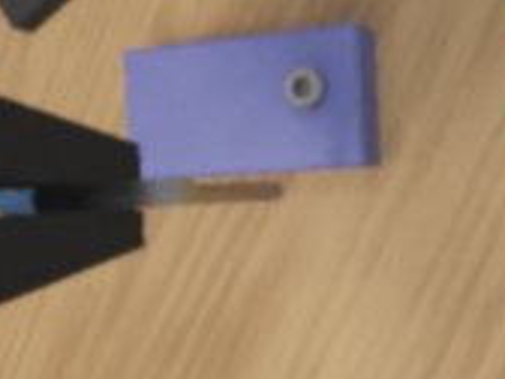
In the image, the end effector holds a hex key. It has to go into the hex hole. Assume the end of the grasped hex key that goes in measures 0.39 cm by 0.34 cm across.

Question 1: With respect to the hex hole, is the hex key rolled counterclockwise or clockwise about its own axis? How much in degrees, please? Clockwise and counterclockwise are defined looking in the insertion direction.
Unclear from this view: somewhere between 4° clockwise and 33° counterclockwise. A closer look or another angle would help.
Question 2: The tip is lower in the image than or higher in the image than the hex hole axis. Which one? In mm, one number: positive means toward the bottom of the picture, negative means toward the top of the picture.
20.0
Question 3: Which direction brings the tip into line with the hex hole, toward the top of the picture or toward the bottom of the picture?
up
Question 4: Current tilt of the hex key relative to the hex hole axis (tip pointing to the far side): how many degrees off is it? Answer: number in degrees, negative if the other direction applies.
-9
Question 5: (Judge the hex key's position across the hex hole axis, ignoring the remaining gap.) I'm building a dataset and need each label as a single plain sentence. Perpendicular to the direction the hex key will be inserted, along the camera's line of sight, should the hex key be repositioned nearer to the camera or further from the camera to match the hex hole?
It should be repositioned further from the camera.
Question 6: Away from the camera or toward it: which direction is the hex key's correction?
Away from the camera.
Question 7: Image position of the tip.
(275, 191)
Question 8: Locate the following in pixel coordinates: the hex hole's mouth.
(301, 87)
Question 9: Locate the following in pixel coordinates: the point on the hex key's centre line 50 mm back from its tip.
(107, 197)
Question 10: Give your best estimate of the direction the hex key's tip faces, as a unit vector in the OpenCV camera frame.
[0.54, -0.05, 0.84]
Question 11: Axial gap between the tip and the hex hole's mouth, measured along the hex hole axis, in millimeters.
17.1 mm
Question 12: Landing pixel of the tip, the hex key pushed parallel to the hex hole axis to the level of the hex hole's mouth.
(304, 189)
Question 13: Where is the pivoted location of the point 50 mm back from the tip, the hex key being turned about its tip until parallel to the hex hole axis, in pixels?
(153, 198)
